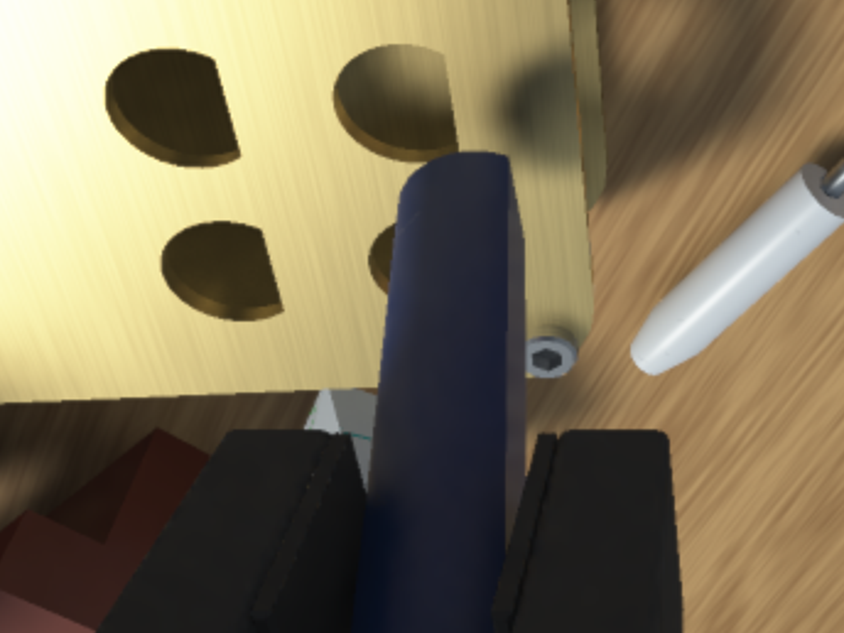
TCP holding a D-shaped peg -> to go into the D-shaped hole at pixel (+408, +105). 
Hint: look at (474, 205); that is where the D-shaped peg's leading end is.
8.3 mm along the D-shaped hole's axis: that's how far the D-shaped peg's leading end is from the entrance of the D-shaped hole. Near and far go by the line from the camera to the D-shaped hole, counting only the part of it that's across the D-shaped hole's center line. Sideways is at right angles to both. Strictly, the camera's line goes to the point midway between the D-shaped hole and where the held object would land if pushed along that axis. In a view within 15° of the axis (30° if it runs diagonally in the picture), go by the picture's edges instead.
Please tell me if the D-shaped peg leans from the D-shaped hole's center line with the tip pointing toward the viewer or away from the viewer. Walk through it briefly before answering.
If it were straight, the D-shaped peg would be seen about 41° from end-on
It's seen about 43° from end-on
Its tail end leans 43 - 41 = 2° away from the viewer, so its tip points toward the viewer
So: Toward
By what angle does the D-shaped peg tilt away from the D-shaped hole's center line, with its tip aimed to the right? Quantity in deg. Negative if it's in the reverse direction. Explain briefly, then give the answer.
Tip at (474, 205)
30 mm back along its center line: (464, 473)
If it were straight, that would be at (418, 459)
The difference has a component of 48.9 px to the right
At about 13.33 px/mm, that's 48.9 / 13.33 = 3.7 mm
Its tail end leans asin(3.7 / 30) = 7° that way, so its tip points to the left
So: -7
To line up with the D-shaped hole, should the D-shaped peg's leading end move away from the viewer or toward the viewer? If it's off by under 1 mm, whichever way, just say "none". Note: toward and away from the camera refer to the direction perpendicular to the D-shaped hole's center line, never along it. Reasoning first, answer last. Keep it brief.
Tip at (474, 205), D-shaped hole at (408, 105)
Gap along the axis ≈ 8.3 mm
Pushed straight in, it lands at (486, 153)
Its miss has a component of 28.9 px away from the viewer
Scale that way ≈ 7.96 px/mm
Offset = 28.9 / 7.96 = 3.6 mm
So: Toward
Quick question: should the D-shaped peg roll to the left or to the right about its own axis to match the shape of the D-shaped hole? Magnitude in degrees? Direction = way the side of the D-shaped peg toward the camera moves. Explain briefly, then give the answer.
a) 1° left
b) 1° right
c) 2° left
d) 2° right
Across its tip, its midline runs from (415, 213) to (533, 198)
Matched to the D-shaped hole, that would run from (415, 211) to (533, 200)
So it's rolled about 2° to the left
So: d
